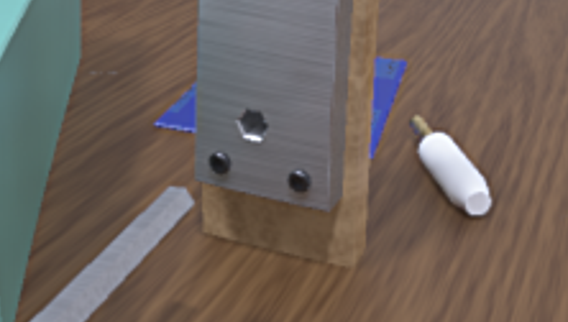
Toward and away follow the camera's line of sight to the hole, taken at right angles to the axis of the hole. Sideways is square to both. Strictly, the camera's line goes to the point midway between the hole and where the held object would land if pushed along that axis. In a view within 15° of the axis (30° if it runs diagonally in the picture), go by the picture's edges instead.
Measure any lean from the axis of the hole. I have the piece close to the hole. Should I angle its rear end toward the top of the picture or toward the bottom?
Top

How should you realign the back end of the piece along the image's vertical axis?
Tilt it up

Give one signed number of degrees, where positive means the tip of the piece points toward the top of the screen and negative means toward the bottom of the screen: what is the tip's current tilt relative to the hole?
4

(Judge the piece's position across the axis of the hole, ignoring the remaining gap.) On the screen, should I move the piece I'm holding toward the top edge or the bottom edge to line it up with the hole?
top

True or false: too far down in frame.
True

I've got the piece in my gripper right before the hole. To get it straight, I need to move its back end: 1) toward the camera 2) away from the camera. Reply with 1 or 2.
2

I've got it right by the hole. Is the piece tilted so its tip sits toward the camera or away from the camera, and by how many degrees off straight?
Tip away from the camera, 3°
